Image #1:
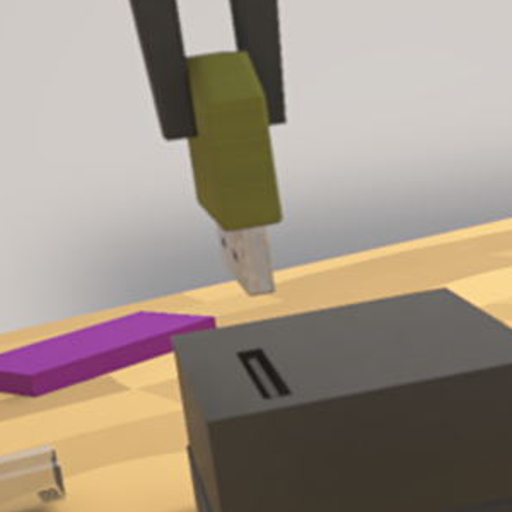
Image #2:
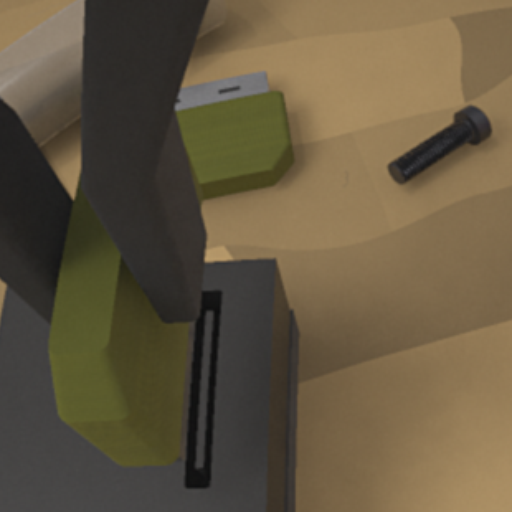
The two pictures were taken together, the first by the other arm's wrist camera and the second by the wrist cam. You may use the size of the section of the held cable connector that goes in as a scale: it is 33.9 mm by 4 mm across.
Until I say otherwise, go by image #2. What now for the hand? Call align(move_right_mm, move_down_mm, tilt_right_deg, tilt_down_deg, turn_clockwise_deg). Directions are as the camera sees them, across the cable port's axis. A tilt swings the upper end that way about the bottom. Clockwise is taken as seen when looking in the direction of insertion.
align(-0.1, -0.1, 0, 0, 0)
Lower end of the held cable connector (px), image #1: (247,276)
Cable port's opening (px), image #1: (262,372)
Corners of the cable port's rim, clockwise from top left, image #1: (235,352), (261,347), (293,394), (263,400)
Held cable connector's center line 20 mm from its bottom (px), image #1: (226,146)
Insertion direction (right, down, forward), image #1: [0.13, 0.98, 0.16]
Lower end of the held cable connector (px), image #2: (179,347)
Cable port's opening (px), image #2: (203,384)
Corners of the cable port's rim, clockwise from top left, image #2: (198,291), (222,289), (210,488), (183,488)
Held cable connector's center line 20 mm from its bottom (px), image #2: (136,279)
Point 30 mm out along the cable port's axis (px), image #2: (148,298)
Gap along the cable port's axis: 15 mm
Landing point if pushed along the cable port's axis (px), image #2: (203,384)
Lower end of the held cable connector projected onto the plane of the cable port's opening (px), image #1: (261,372)
